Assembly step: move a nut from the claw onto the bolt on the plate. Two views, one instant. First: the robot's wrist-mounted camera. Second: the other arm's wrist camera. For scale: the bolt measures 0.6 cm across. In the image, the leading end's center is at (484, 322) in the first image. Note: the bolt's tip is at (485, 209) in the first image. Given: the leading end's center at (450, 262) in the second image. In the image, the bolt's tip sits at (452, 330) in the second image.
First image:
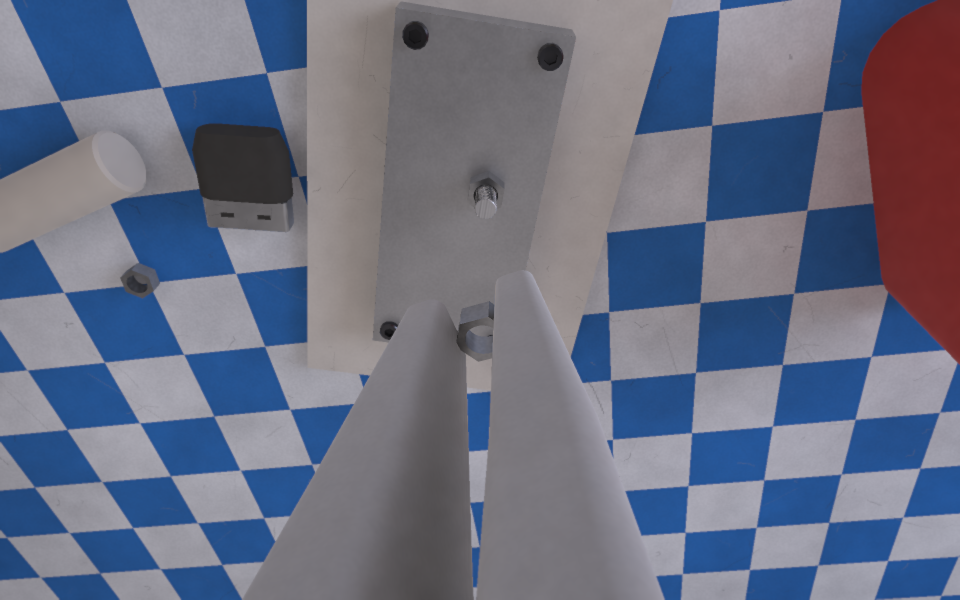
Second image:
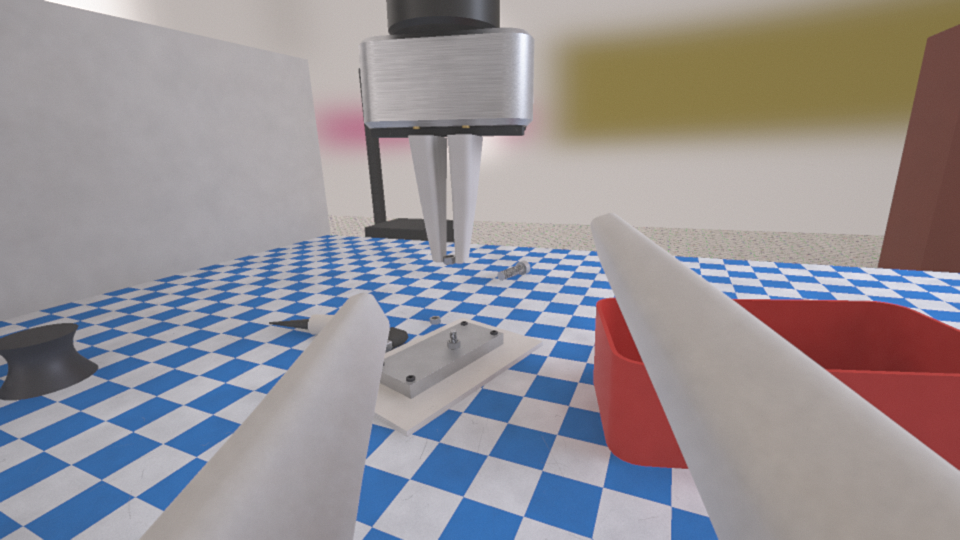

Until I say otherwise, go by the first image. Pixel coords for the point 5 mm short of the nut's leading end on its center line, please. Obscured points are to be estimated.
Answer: (483, 339)
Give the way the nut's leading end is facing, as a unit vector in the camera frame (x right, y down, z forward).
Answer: [0.05, -0.59, 0.81]
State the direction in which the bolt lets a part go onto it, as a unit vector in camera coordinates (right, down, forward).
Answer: [0.02, -0.55, 0.84]
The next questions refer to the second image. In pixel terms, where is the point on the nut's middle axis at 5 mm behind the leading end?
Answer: (449, 256)
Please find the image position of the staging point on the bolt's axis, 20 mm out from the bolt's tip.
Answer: (451, 306)
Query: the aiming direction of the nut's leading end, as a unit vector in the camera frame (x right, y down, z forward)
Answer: [0.09, 0.95, 0.29]
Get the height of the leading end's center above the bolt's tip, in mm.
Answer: 54.5 mm
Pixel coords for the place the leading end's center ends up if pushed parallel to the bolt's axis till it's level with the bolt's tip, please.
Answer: (454, 329)
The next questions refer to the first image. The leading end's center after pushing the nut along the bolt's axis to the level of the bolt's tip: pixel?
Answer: (486, 204)
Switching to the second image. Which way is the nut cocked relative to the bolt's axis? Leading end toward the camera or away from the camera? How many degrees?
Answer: Away, 1.3°
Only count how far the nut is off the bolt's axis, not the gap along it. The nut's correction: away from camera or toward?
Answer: Toward the camera.
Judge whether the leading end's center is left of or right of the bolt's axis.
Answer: Right
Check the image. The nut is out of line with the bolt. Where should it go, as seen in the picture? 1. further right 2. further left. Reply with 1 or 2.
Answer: 2
